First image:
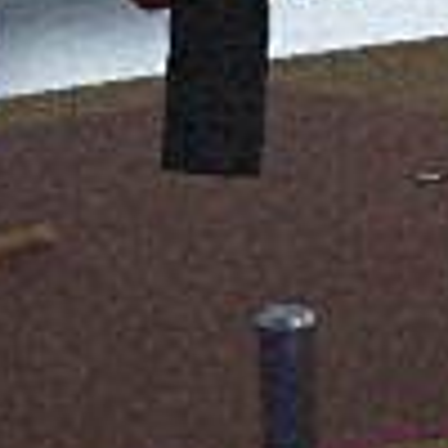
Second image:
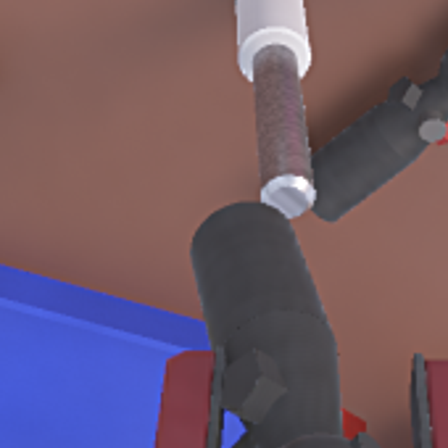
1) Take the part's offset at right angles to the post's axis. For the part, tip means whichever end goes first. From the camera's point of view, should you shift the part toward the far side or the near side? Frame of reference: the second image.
The far side

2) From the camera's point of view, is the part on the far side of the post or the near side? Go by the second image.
The near side

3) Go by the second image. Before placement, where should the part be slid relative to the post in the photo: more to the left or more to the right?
It should be slid more to the right.

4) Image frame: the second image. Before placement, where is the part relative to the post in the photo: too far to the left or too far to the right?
It's too far to the left.

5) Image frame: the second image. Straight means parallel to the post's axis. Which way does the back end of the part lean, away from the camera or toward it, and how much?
Toward the camera, 7 degrees.

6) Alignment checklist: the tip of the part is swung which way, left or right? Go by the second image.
left

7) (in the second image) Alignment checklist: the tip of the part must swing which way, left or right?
right

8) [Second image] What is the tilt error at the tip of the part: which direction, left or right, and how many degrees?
Left, 9°
